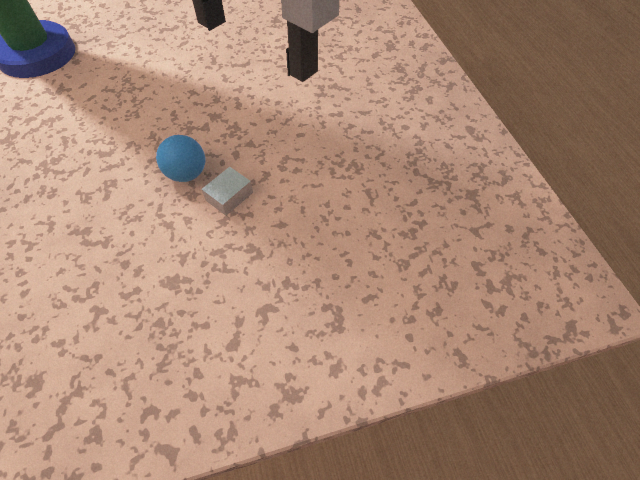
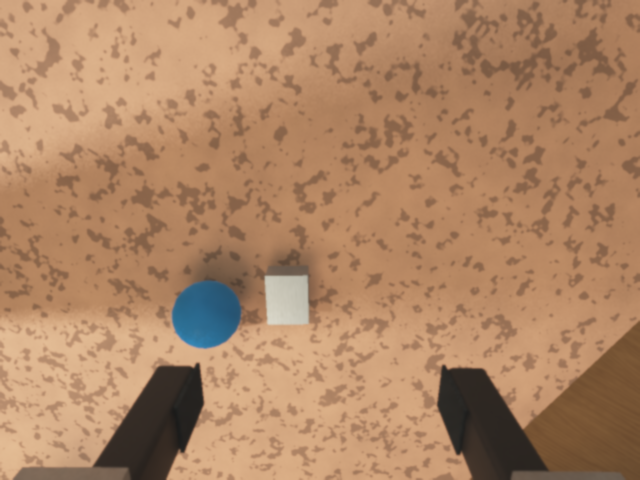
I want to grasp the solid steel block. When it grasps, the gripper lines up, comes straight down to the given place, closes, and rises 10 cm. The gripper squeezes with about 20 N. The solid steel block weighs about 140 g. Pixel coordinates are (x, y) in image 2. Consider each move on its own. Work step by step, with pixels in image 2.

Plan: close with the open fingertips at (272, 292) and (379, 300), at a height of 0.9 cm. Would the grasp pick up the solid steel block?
Way in: a finger hits the solid steel block at (269, 287).
Answer: No.

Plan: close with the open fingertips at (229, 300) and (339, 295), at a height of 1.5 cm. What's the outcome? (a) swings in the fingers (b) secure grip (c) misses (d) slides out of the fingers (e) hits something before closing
Way in: a finger hits the ball at (201, 331).
Answer: e
